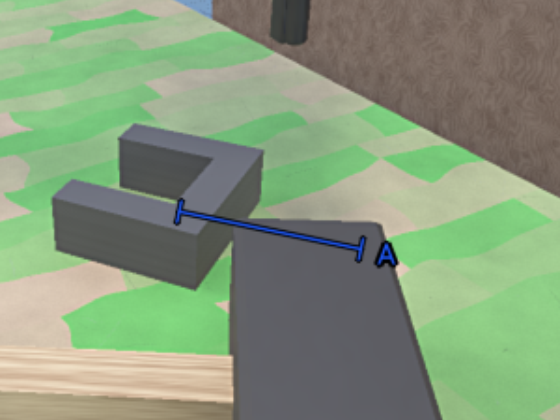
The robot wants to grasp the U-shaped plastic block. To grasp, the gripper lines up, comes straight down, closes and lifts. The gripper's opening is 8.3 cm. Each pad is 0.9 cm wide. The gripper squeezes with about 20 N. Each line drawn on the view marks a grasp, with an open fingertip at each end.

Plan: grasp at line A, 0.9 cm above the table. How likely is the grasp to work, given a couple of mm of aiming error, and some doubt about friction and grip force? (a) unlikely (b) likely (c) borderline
b
